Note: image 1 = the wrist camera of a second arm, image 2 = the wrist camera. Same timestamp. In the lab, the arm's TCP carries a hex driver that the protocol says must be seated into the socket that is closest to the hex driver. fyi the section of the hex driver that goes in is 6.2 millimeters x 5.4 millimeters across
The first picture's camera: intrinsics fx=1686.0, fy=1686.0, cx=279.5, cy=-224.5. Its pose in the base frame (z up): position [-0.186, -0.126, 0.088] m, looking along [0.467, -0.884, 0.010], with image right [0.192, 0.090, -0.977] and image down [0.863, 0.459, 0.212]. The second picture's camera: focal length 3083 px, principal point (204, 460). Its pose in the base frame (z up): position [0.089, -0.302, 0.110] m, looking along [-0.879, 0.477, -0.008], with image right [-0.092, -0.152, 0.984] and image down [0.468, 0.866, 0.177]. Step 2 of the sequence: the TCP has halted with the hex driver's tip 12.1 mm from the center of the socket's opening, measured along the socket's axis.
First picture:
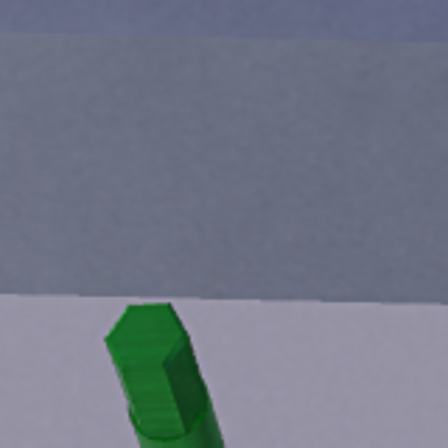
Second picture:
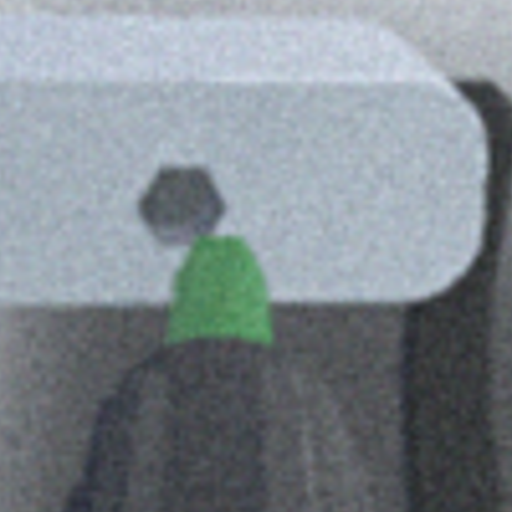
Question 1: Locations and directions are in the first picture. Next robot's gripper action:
Tilt the hex driver's rear end 8° left and 2° toward the camera, pivoting on its tip. Move the hex driver 1 mm right and 2 mm away from the camera. Then slide it straight in.
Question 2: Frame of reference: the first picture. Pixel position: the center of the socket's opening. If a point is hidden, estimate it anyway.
(158, 209)
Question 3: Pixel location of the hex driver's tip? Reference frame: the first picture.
(145, 334)
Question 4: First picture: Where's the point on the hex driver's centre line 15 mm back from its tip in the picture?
(178, 432)
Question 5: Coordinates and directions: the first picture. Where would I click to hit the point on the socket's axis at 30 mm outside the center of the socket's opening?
(168, 439)
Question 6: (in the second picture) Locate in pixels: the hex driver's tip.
(219, 275)
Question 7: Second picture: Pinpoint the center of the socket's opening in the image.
(181, 207)
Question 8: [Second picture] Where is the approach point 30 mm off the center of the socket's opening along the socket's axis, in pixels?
(241, 316)
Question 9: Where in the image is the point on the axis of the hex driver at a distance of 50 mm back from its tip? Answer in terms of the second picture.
(217, 461)
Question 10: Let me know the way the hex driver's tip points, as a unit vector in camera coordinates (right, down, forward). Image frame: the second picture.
[0.01, -0.25, 0.97]
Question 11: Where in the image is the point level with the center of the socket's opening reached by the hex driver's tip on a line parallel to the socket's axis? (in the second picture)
(196, 233)
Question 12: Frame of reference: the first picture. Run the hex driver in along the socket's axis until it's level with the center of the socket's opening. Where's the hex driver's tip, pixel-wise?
(139, 233)
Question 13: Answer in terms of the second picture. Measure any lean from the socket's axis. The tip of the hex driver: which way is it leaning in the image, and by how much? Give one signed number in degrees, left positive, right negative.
-8°
